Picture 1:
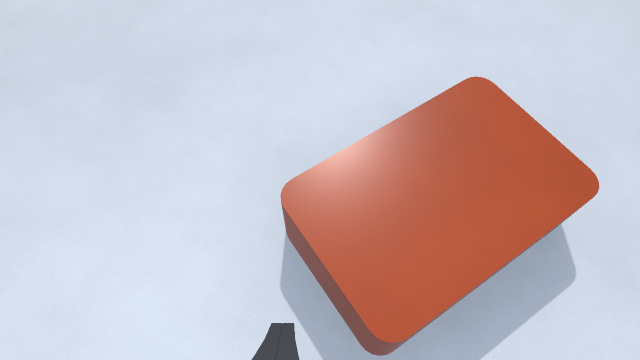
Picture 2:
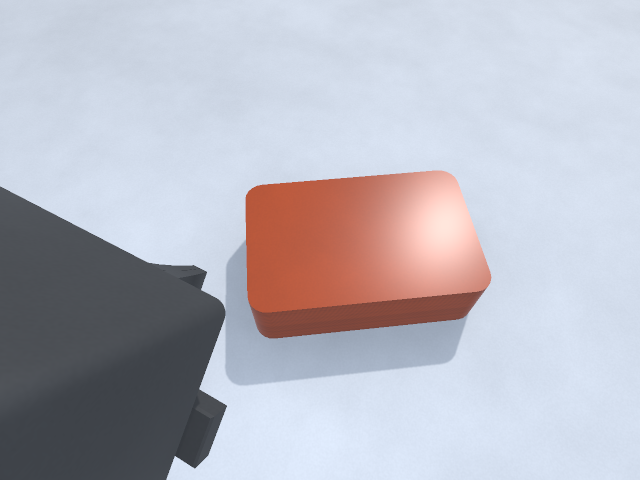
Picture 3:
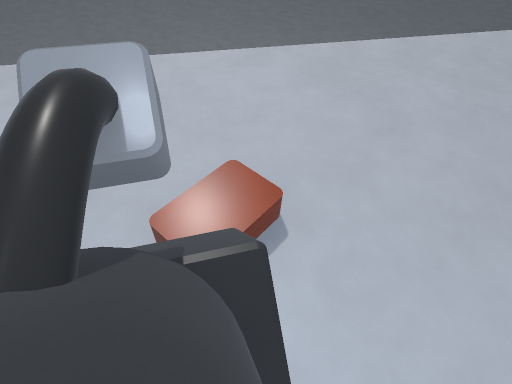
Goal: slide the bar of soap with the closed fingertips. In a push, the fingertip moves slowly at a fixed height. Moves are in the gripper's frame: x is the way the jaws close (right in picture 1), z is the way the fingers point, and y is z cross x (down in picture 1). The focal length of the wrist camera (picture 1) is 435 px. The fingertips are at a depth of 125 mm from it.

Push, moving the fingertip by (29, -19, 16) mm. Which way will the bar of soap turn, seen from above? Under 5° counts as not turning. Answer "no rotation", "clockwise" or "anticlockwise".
no rotation

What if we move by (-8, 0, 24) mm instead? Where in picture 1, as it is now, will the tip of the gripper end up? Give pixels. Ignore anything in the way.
(266, 298)
